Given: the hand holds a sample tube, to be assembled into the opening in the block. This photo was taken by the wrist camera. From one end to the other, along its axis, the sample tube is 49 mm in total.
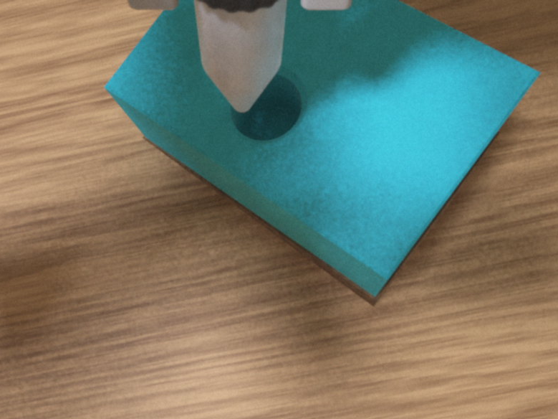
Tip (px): (242, 105)
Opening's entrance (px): (264, 103)
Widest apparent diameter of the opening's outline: 74 px
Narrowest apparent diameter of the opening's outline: 65 px
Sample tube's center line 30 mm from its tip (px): (240, 18)
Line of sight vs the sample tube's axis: 39 degrees
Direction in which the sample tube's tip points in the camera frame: [0.00, 0.31, 0.95]
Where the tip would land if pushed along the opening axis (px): (248, 123)
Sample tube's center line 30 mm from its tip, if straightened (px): (218, 36)
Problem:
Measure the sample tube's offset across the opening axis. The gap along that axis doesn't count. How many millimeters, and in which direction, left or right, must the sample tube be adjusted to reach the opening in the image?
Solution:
6.7 mm, right
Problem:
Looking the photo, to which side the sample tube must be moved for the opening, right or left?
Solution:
Right
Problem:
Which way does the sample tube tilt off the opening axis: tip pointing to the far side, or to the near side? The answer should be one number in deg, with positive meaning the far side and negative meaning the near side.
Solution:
-6
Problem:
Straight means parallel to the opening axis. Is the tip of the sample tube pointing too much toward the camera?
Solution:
Yes
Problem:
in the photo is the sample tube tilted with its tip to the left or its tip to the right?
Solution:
left
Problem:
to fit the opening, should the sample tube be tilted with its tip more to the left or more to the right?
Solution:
right
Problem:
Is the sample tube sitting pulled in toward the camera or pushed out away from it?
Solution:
Pulled in toward the camera, 4.9 mm.
